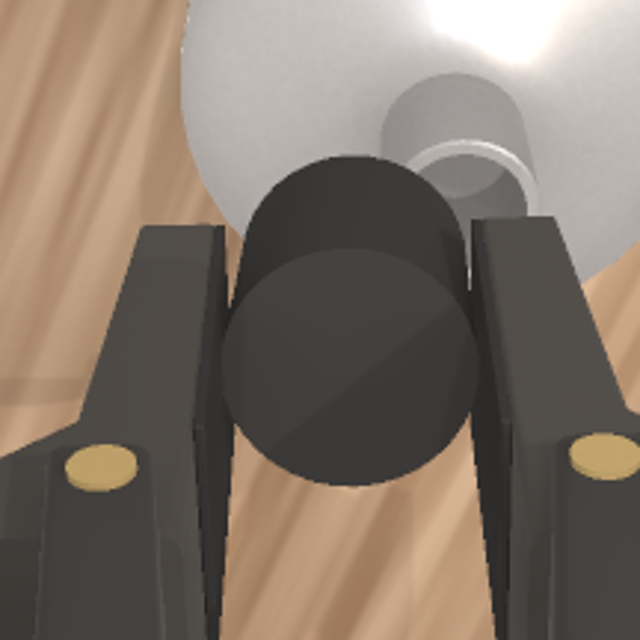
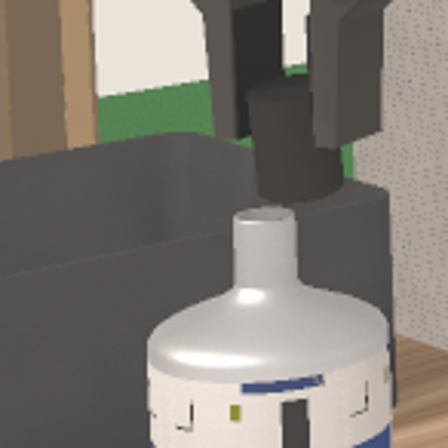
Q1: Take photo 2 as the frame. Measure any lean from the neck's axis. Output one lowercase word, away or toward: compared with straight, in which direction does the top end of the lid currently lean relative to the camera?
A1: toward

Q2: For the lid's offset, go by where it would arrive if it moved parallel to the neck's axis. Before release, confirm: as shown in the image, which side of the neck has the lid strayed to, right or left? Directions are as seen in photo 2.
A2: Right

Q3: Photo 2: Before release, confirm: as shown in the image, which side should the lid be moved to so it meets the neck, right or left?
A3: Left

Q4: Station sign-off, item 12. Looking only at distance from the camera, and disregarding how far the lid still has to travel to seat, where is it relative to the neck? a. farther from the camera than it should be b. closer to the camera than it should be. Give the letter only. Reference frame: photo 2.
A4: b

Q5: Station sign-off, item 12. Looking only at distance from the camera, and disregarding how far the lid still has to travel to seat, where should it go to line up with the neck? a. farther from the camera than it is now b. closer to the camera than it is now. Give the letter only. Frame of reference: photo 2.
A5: a

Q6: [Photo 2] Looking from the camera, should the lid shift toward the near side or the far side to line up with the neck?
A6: Far side

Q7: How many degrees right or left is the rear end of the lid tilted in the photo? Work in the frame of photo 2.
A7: 4° left.

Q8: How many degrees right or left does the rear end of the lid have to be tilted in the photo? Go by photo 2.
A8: 4° right.

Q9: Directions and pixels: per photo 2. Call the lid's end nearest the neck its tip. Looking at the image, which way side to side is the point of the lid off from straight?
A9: Right
